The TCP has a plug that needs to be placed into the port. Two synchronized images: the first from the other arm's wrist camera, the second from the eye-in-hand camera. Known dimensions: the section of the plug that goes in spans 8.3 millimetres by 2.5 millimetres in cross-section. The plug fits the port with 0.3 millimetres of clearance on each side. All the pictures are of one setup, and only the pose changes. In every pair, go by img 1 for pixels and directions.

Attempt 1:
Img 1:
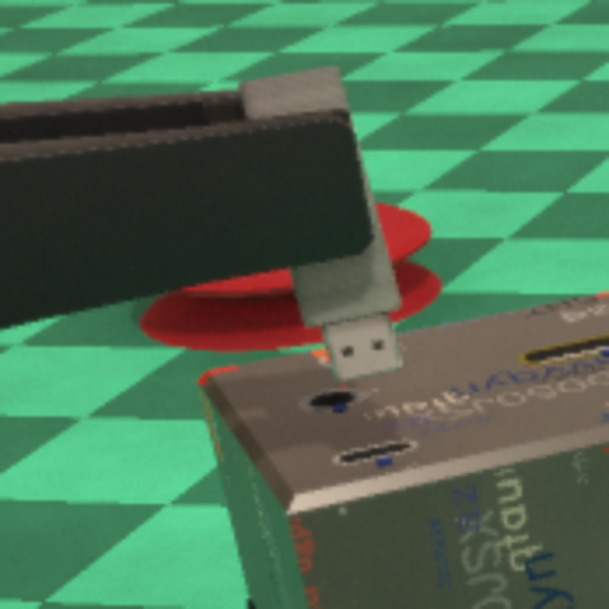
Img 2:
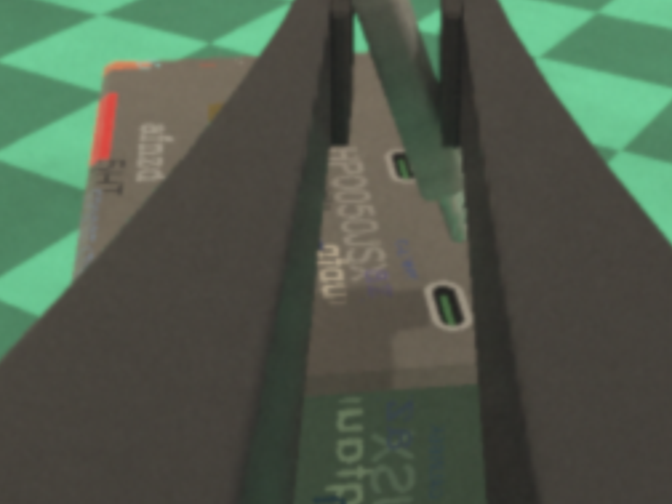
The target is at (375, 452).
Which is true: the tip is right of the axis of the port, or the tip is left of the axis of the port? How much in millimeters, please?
right, 1.2 mm
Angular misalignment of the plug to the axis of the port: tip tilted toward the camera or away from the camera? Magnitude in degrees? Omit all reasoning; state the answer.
toward, 18°
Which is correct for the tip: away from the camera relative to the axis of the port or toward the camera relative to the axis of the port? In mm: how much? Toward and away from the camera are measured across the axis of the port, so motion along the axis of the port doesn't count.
toward, 1.2 mm
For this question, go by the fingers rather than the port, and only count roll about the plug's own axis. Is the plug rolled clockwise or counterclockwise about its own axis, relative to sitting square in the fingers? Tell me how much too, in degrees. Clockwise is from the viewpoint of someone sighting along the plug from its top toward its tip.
counterclockwise, 1°
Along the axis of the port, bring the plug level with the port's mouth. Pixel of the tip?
(385, 454)
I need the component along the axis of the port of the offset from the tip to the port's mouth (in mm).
10.2 mm

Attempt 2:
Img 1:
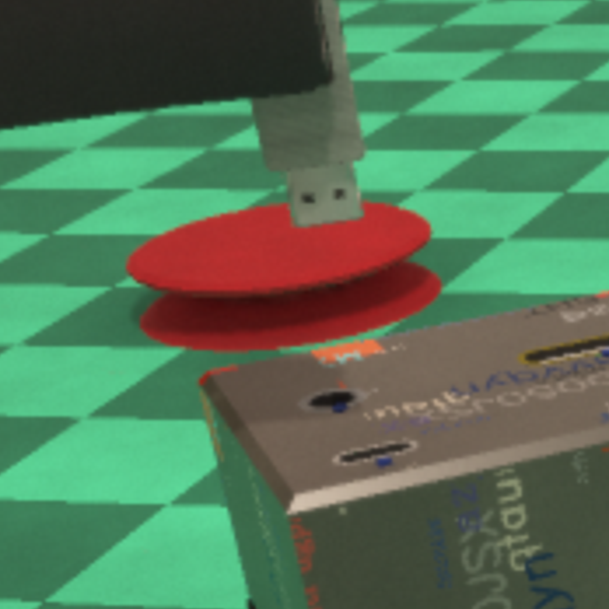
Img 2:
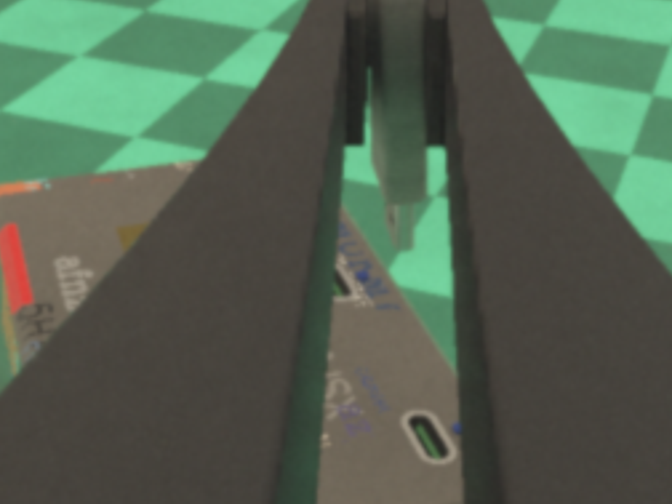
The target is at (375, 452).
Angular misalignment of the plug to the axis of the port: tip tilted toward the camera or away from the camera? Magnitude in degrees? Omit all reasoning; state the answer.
toward, 3°
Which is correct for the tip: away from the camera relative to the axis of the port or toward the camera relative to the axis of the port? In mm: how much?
away, 4.7 mm
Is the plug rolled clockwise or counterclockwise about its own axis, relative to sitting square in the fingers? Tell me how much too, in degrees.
counterclockwise, 11°
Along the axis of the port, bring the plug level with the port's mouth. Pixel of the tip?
(372, 439)
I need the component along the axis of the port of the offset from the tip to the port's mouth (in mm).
27.7 mm

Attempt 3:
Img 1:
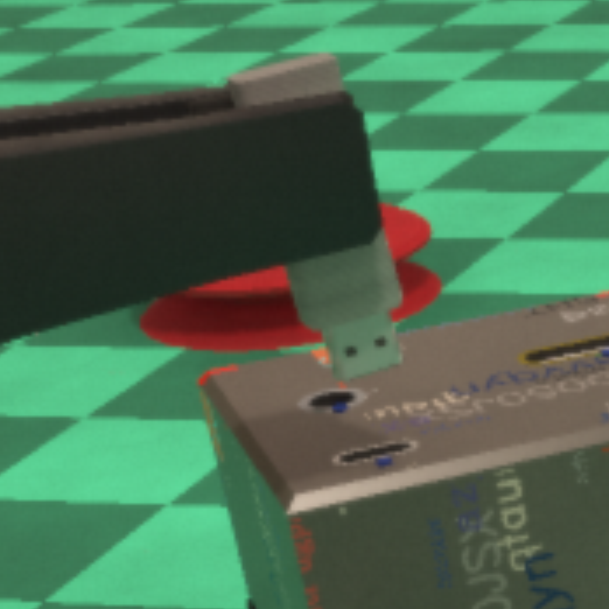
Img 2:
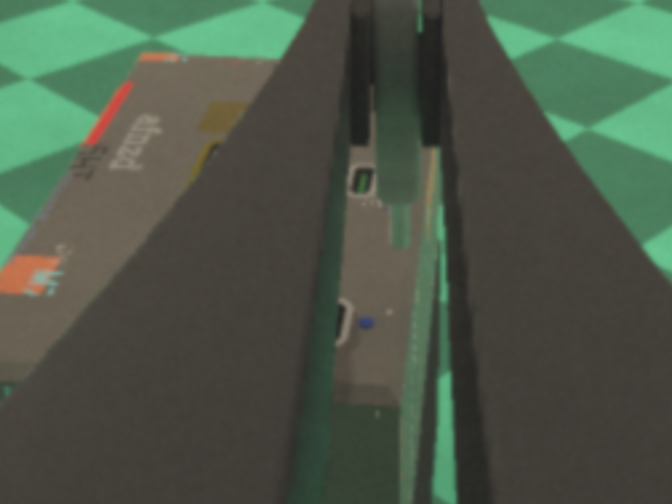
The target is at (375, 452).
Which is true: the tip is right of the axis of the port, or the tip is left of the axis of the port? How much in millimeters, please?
right, 1.2 mm
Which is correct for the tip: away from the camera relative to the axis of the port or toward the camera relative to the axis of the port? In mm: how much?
toward, 8.2 mm
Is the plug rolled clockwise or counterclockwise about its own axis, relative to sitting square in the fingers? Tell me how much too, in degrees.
0°
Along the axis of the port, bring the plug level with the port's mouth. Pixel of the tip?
(390, 474)
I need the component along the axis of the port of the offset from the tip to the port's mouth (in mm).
13.1 mm

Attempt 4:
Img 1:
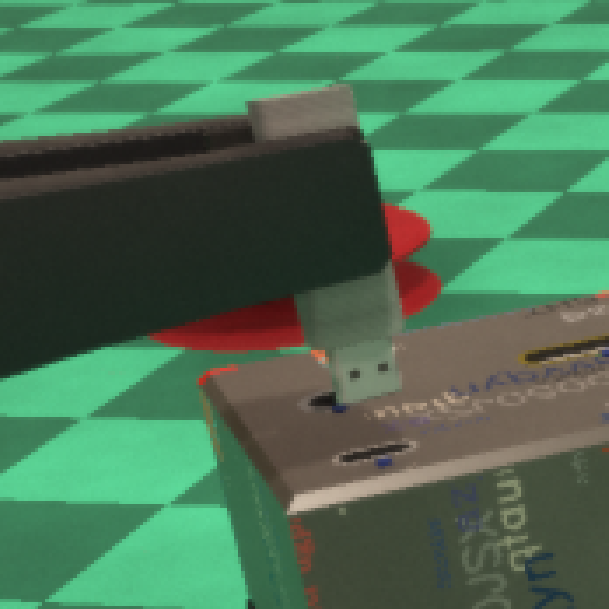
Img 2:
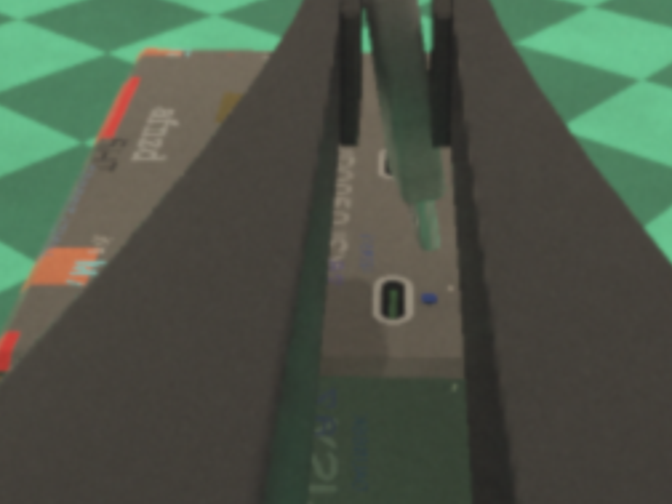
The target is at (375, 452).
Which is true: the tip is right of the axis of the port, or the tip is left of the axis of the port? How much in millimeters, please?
right, 0.8 mm
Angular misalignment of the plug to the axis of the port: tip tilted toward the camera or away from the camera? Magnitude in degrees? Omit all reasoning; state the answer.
toward, 9°
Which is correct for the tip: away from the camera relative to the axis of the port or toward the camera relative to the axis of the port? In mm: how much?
toward, 3.7 mm
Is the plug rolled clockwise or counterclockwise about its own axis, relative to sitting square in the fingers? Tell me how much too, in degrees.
counterclockwise, 11°
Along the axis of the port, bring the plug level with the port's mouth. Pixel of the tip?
(384, 461)
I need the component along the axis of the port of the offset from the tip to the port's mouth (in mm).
8.4 mm

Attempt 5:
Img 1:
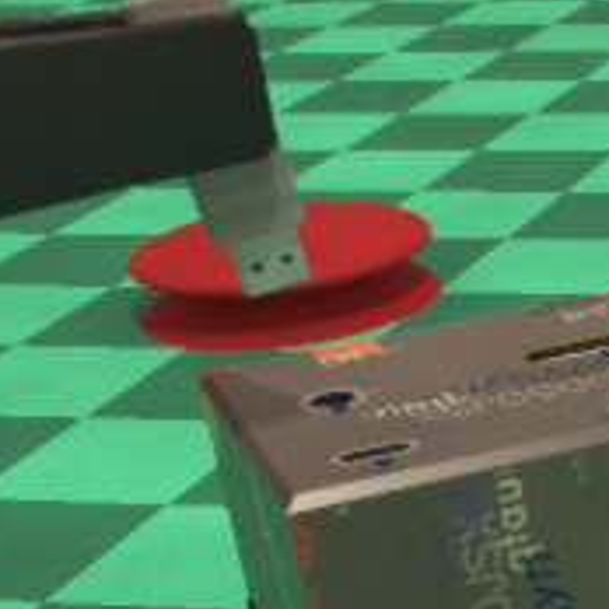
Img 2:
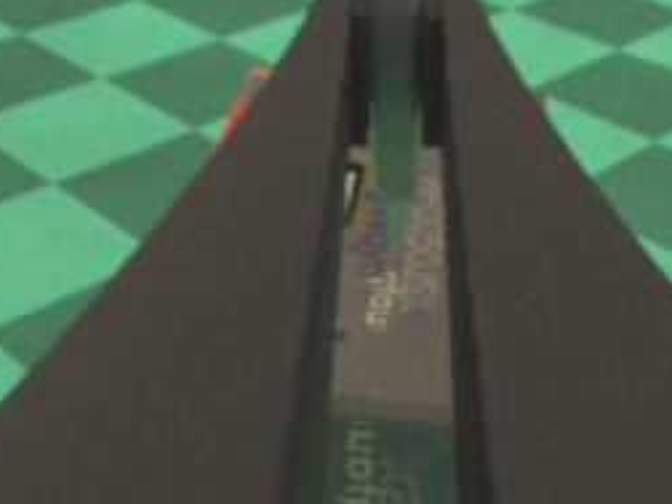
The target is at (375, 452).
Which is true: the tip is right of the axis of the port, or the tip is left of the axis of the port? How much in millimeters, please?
left, 7.2 mm
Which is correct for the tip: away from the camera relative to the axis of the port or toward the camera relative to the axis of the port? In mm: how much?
away, 9.1 mm
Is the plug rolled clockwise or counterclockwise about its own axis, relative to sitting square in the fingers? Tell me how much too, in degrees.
clockwise, 3°
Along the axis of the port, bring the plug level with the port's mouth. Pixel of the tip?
(311, 436)
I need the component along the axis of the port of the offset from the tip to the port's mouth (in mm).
19.5 mm
